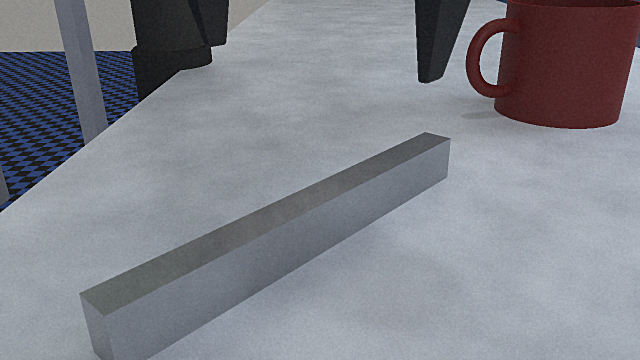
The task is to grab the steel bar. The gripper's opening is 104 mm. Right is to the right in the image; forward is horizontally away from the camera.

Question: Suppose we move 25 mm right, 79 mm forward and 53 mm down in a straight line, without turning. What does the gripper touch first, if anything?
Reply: Nothing
